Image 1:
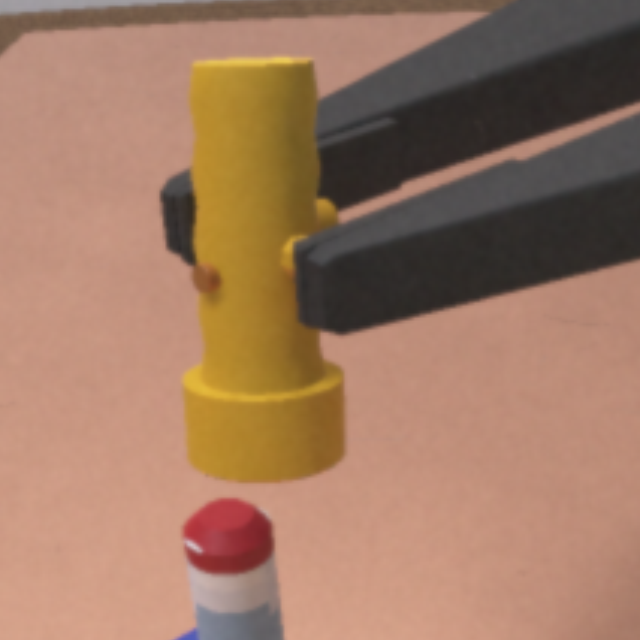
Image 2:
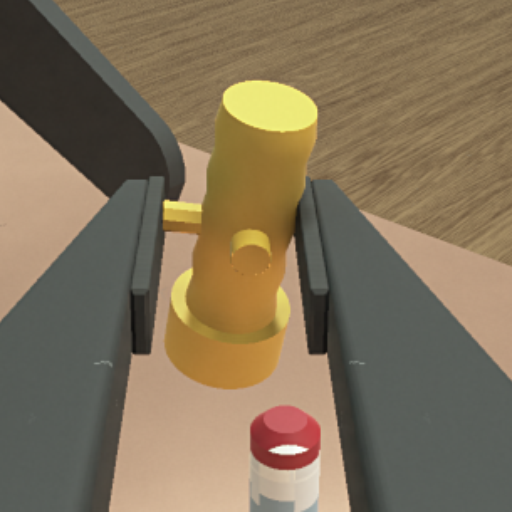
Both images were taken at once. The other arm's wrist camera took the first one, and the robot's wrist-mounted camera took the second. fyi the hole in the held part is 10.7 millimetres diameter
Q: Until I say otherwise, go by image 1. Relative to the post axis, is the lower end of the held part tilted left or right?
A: left
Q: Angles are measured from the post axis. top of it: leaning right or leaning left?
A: right
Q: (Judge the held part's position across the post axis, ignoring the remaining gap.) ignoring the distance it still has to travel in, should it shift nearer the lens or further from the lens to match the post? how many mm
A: further from the lens, 7.7 mm
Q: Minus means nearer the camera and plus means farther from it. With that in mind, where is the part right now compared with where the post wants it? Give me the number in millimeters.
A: -7.7 mm
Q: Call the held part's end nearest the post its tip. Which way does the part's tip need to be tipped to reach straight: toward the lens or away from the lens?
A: Away from the lens, by 12°.
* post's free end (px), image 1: (225,513)
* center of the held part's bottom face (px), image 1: (266,454)
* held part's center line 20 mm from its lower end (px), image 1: (258,265)
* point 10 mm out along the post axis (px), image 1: (216,439)
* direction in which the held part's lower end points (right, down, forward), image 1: [0.01, 0.97, 0.22]
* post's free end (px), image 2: (285,419)
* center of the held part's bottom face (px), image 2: (221,347)
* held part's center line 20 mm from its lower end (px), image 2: (244,235)
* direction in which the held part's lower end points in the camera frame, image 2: [-0.15, 0.85, 0.51]
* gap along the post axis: 12.4 mm
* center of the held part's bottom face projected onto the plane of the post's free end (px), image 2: (222,419)
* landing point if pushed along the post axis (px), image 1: (276,549)
